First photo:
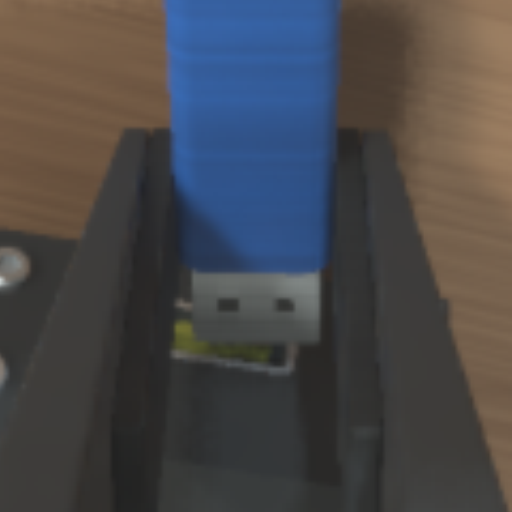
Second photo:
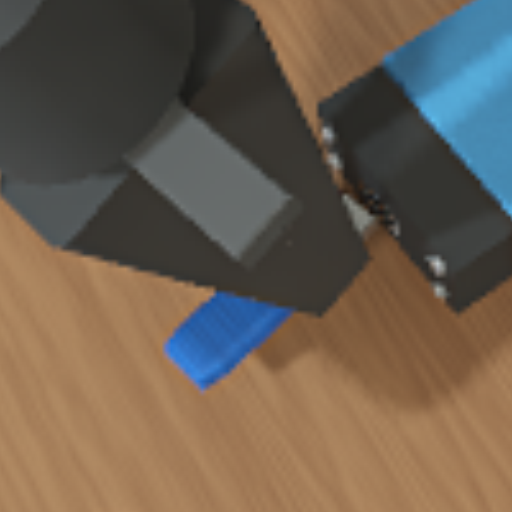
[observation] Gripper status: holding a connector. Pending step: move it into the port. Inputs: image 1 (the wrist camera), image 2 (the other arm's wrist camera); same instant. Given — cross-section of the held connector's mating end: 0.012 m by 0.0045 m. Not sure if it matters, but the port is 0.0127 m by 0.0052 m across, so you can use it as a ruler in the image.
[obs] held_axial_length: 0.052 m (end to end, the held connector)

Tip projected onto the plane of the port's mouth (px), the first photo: (250, 351)
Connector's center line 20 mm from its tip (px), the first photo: (255, 182)
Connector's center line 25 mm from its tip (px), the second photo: (275, 282)
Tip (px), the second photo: (357, 207)
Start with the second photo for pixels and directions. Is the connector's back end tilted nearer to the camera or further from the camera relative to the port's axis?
Nearer
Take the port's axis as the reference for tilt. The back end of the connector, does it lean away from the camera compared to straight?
No
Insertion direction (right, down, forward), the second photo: [0.80, -0.55, 0.25]
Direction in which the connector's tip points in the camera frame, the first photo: [0.01, 0.80, 0.59]
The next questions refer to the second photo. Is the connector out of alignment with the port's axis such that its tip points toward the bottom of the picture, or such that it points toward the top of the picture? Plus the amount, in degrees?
Up, 8.5°
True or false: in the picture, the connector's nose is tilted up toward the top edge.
True
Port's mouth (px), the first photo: (224, 336)
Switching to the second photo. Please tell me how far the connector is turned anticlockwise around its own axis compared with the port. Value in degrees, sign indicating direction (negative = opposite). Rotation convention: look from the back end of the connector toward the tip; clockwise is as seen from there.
+3.1
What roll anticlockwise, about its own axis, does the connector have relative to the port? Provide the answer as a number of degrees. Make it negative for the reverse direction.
+3.1
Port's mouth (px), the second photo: (380, 207)
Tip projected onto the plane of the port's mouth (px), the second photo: (373, 196)
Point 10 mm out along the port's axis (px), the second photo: (343, 232)
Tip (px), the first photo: (256, 324)
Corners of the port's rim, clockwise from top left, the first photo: (163, 305), (289, 325), (286, 368), (157, 348)
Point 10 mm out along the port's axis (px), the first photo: (240, 270)
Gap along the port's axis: 4 mm
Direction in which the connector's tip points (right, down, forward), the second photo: [0.69, -0.66, 0.31]
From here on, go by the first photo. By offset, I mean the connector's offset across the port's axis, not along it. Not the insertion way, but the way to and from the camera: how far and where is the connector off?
1 mm too close to the camera
